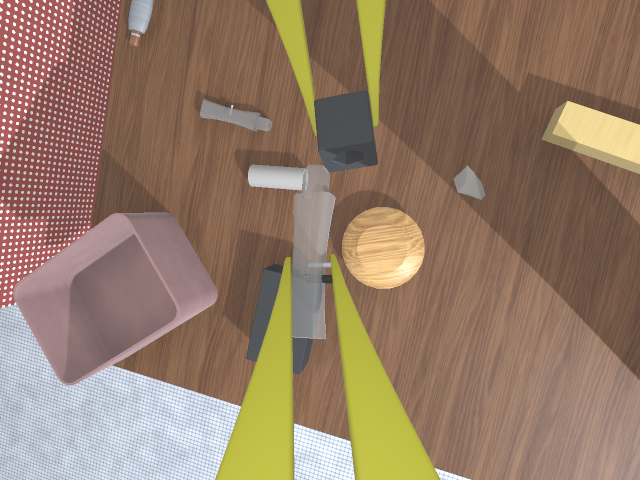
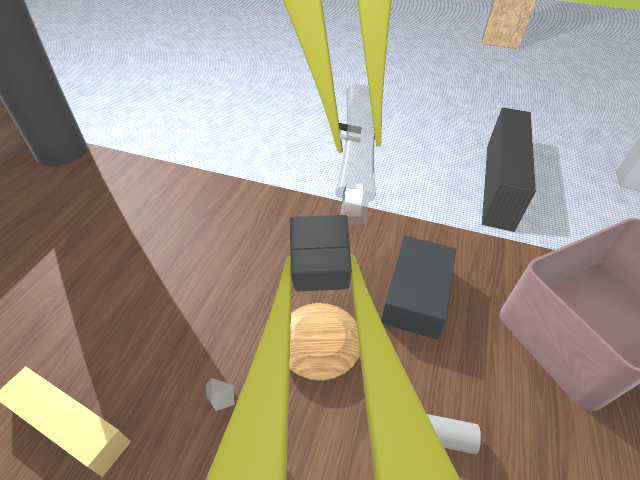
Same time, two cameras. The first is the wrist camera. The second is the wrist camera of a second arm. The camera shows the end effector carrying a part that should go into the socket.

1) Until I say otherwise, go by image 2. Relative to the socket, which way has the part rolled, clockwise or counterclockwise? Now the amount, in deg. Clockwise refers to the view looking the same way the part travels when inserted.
10° counterclockwise

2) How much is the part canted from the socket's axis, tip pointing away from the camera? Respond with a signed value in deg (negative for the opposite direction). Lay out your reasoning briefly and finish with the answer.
Tip at [353, 221]
50 mm back along its center line: [360, 131]
If it were straight, that would be at [345, 132]
The difference has a component of 0.9 px toward the camera
At about 1.32 px/mm, that's 0.9 / 1.32 = 0.7 mm
Its tail end leans asin(0.7 / 50) = 1° that way, so its tip points away from the camera
=> 1

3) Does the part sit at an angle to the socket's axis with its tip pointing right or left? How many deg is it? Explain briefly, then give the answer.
Tip at [353, 221]
50 mm back along its center line: [360, 131]
If it were straight, that would be at [345, 132]
The difference has a component of 15.2 px right
At about 2.0 px/mm, that's 15.2 / 2.0 = 7.6 mm
Its tail end leans asin(7.6 / 50) = 9° that way, so its tip points left
=> 9° left

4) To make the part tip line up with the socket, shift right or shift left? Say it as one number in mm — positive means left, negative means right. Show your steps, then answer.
Tip at [353, 221], socket at [319, 228]
Gap along the axis ≈ 2.8 mm
Pushed straight in, it lands at [353, 226]
Its miss has a component of 34.3 px right
Scale that way ≈ 2.23 px/mm
Offset = 34.3 / 2.23 = 15.4 mm
=> 15.4
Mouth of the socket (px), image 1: [349, 158]
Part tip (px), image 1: [316, 168]
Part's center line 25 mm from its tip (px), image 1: [312, 221]
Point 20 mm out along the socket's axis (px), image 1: [353, 199]
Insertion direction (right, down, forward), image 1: [-0.08, -0.96, 0.26]
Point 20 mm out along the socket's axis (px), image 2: [317, 190]
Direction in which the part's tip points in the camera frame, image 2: [-0.11, 0.91, -0.40]
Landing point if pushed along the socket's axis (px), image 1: [316, 163]

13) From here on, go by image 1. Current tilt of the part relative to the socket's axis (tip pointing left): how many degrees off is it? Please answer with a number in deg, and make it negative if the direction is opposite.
-9

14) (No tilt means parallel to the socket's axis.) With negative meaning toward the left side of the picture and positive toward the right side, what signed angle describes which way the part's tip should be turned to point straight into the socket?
-9°
